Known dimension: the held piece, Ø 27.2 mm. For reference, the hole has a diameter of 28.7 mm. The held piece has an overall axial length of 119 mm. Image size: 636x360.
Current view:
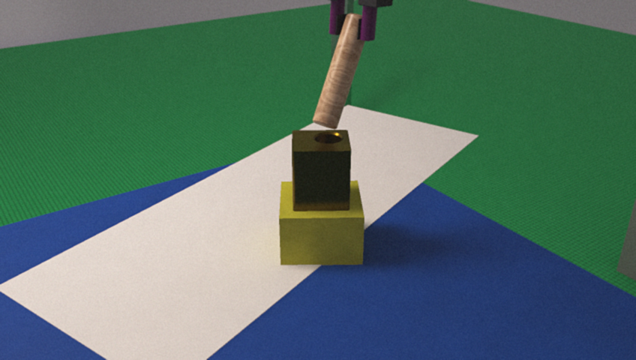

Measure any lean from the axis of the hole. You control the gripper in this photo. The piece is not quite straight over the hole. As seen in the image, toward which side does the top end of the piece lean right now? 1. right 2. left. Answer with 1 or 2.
1

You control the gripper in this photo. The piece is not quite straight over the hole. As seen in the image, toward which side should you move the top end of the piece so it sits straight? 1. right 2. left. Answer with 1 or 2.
2

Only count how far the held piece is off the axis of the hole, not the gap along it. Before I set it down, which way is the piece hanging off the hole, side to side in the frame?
Left

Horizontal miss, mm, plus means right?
-4.2 mm

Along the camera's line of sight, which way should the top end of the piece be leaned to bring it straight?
Toward the camera

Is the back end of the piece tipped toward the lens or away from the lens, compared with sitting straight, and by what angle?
Away from the lens, 27°

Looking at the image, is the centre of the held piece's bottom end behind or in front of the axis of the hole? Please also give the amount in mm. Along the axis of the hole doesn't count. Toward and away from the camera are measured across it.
Hard to tell from this view: probably between 11.0 mm in front and 1.0 mm behind. A closer look or another angle would help.
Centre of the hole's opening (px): (328, 137)
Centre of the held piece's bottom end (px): (324, 125)
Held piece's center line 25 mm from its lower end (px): (331, 103)
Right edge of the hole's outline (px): (341, 137)
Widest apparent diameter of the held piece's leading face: 23 px
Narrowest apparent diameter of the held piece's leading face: 2 px
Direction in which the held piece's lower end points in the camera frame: [-0.31, 0.95, 0.00]
